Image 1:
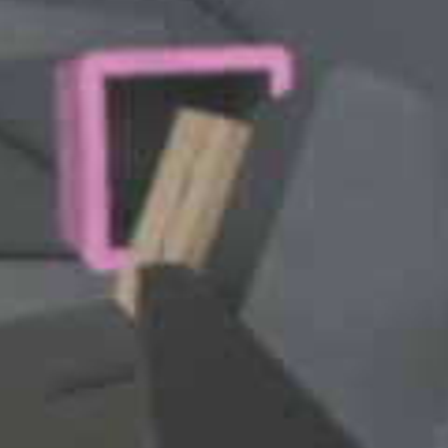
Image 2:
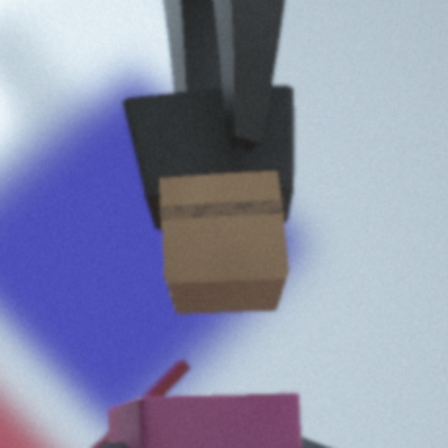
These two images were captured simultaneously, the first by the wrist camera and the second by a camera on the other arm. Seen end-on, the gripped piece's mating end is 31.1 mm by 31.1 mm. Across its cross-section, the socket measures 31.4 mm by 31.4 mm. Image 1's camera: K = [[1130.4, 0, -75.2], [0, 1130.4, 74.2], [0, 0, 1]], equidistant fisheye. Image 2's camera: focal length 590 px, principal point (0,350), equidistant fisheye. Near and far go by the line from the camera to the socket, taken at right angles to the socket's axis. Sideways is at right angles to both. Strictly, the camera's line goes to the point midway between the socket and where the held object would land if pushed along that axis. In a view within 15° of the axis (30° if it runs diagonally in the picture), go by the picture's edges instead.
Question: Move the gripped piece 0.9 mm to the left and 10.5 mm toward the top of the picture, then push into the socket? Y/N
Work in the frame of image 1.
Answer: No. Swing the gripped piece's rear end 3 degrees toward the top of the picture, pivoting on its tip. Roll it 22 degrees anticlockwise, as seen from its rear end. Then make that move, and push it straight in.

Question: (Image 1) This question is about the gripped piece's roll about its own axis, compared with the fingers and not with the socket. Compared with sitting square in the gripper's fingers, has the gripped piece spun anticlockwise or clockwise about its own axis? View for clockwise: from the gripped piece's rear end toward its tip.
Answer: clockwise
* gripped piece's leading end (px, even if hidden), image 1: (233,230)
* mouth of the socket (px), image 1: (191,157)
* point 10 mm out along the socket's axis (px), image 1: (203,160)
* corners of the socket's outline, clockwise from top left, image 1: (104,75), (268,69), (273,237), (109,247)
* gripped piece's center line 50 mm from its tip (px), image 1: (351,298)
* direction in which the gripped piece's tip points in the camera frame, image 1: [-0.02, -0.03, 1.00]
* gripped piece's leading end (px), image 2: (227,298)
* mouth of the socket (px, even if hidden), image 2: (197,401)
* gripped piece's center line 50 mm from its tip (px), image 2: (212,136)
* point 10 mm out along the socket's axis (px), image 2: (195,362)
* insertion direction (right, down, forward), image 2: [0.01, 0.99, -0.17]
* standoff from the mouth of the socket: 27.2 mm
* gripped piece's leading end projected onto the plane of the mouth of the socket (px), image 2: (234,400)
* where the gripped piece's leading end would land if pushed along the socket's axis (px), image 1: (195,214)
